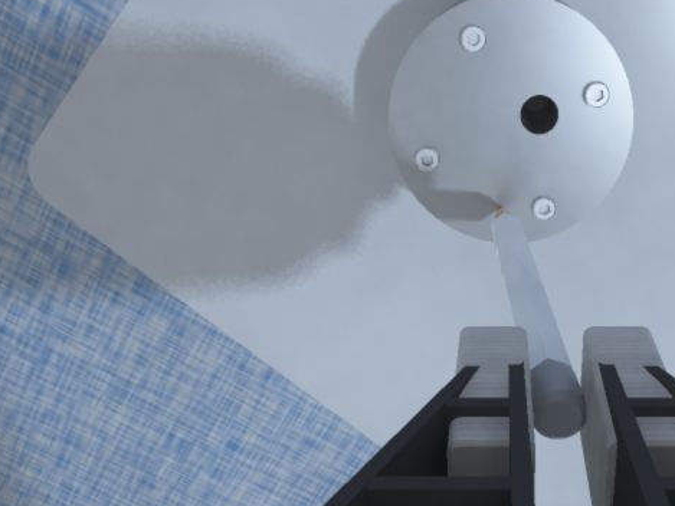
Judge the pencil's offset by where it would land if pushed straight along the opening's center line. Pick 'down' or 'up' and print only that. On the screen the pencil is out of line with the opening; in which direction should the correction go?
up

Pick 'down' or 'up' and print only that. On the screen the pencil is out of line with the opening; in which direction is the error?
down

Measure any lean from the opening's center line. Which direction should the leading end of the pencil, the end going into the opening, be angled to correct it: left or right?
right

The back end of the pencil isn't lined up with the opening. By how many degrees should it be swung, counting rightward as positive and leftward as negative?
-4°

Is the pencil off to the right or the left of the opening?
It's off to the left.

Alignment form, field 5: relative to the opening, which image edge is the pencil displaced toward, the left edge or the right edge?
Left edge
